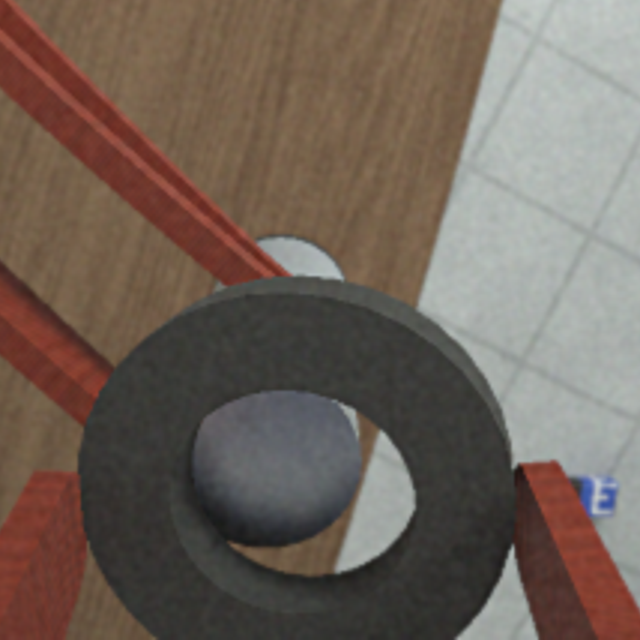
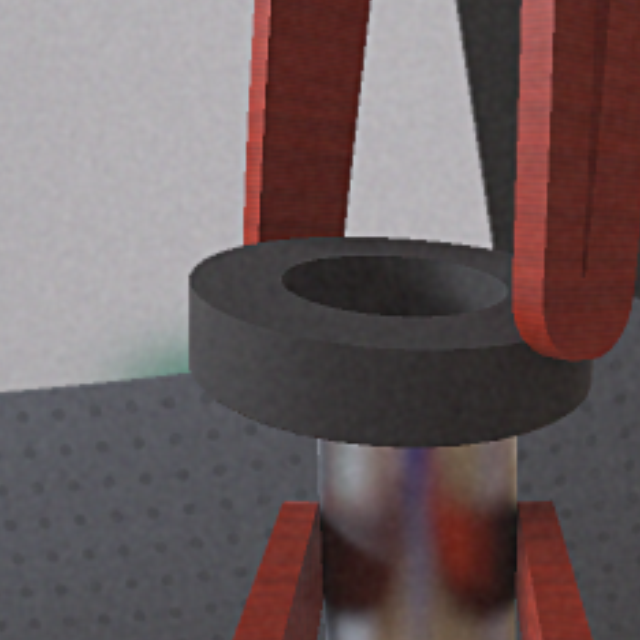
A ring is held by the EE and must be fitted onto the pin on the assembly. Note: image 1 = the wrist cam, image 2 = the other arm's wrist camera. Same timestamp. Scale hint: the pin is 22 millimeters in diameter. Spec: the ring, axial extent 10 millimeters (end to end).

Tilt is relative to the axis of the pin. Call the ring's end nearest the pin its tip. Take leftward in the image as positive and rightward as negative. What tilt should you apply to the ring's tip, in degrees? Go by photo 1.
8°
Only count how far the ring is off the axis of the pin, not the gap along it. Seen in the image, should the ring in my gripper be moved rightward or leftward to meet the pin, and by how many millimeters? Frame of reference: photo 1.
Leftward, 4.6 mm
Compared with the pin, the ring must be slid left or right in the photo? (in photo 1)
Left
